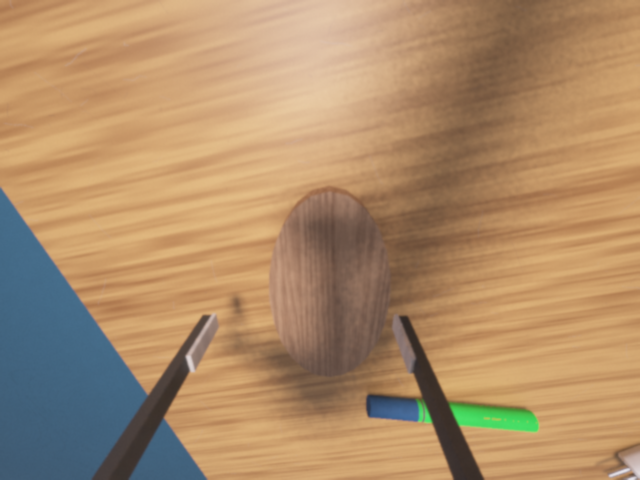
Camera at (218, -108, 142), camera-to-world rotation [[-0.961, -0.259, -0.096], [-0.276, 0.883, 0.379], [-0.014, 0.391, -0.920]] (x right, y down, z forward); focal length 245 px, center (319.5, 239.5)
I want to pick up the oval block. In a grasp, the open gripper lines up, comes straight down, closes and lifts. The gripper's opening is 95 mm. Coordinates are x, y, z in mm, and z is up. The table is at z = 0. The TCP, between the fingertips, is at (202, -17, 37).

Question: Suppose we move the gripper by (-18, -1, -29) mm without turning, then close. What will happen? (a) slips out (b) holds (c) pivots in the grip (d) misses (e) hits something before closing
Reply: b

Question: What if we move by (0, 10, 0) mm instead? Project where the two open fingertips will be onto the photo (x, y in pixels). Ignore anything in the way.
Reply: (216, 333) and (386, 334)

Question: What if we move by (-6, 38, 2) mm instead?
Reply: (219, 372) and (378, 373)
